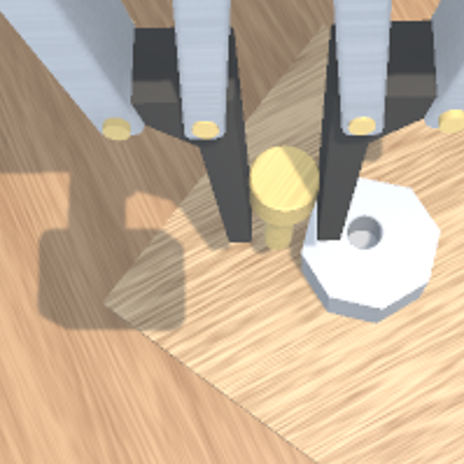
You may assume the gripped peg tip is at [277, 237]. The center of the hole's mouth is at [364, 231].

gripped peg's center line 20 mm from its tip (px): [281, 202]
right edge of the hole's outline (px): [381, 232]
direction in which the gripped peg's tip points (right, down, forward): [-0.03, 0.22, 0.97]
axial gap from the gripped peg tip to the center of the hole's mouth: 7 mm
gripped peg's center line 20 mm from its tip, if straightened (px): [274, 207]
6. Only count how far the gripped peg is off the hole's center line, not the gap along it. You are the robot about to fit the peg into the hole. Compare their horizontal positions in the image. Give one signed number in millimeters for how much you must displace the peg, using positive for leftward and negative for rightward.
-24 mm
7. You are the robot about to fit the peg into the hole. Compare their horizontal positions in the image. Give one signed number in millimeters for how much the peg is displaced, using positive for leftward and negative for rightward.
+24 mm
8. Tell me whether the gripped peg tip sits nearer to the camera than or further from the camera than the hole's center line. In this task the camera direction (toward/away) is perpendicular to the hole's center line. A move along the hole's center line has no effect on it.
nearer
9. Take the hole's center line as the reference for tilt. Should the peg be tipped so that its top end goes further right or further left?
left
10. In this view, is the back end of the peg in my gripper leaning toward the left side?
No
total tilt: 6 degrees
